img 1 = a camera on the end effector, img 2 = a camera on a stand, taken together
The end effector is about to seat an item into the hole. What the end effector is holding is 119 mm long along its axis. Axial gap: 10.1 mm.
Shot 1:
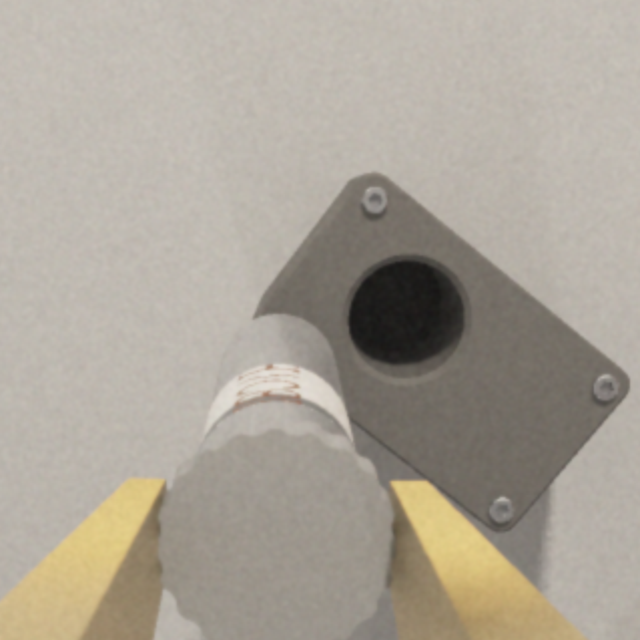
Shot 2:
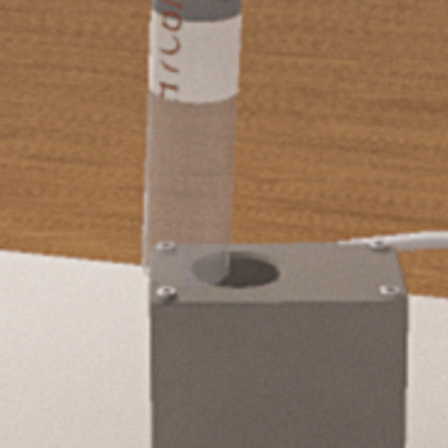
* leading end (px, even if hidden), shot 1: [278, 371]
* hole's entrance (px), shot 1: [406, 320]
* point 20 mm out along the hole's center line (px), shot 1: [414, 330]
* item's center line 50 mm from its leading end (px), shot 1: [277, 424]
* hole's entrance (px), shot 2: [238, 269]
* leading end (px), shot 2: [184, 272]
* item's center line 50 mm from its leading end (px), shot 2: [191, 115]
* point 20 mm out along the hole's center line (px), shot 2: [238, 209]
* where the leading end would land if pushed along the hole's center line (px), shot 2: [185, 303]
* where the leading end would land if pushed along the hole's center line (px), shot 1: [279, 365]

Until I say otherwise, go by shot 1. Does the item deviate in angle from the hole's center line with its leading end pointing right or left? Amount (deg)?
left, 1°

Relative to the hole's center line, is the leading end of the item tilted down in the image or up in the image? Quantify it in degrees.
up, 3°

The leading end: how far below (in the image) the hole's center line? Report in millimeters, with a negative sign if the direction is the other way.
10

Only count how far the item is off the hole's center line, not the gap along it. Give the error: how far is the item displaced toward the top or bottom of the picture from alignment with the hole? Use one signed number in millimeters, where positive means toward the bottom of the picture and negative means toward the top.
+10 mm
